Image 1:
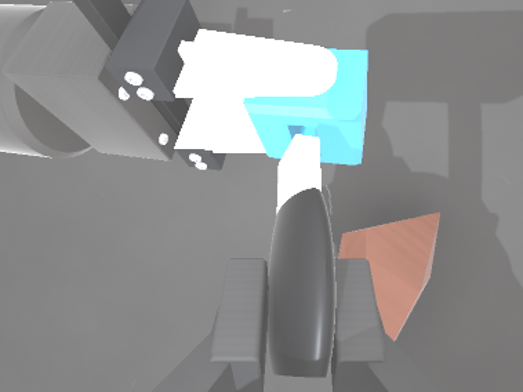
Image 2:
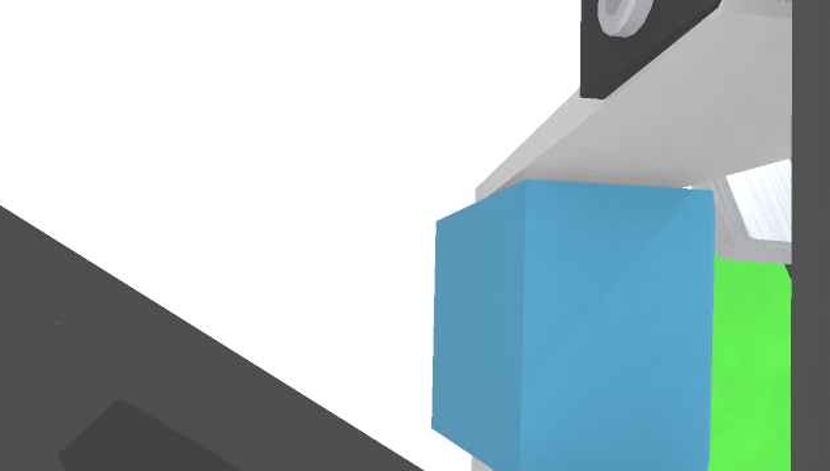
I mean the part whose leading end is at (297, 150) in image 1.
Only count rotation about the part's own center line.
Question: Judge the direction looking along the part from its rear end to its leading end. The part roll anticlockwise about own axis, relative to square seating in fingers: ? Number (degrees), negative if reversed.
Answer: -17

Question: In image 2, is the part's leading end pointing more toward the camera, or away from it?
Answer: toward

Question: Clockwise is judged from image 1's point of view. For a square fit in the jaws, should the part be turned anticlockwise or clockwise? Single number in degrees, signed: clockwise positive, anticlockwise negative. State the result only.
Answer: -17

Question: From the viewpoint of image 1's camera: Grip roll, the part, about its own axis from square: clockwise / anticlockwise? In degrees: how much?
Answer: 17° clockwise
